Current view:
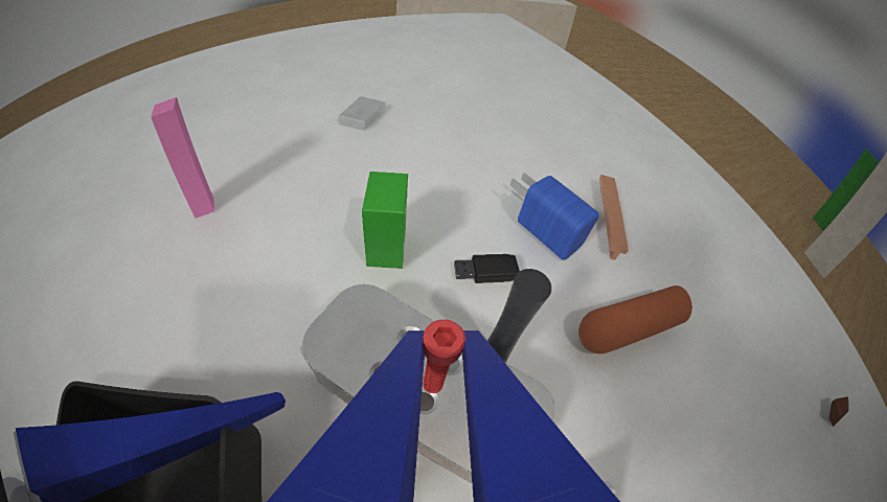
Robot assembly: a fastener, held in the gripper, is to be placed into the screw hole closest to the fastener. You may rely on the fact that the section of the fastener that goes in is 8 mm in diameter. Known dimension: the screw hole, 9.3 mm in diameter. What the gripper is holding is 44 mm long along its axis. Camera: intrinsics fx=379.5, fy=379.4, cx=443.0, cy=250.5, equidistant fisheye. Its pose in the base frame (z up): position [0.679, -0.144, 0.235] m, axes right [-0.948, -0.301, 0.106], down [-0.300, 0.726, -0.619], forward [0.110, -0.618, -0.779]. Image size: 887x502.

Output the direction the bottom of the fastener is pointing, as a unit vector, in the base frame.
[0.00, 0.00, -1.00]
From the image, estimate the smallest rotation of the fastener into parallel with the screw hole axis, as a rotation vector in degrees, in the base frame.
[0, 0, 0]
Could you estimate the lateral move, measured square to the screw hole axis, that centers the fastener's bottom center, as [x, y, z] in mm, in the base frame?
[1.8, 0.2, 0.0]
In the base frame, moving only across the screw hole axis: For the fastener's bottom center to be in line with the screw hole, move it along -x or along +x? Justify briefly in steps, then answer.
Move right ≈ -1.8 mm, along [-1.00, -0.10, 0.00]
Move farther from the camera ≈ 0.0 mm, along [0.10, -1.00, 0.00]
x: -1.8 × -1.0 + 0.0 × 0.1 = 1.8 mm
Answer: +x
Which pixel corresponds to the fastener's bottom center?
[432, 384]
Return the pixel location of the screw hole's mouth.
[424, 400]
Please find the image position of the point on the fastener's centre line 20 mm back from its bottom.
[437, 366]
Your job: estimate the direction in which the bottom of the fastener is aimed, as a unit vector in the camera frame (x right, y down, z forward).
[-0.10, 0.62, 0.78]
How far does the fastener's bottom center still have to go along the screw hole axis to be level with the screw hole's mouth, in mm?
25.2 mm
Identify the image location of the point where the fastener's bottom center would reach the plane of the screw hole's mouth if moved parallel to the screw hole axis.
[428, 401]
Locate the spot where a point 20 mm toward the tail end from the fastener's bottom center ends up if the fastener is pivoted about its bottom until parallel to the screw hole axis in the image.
[437, 366]
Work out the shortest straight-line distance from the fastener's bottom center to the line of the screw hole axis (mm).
1.8
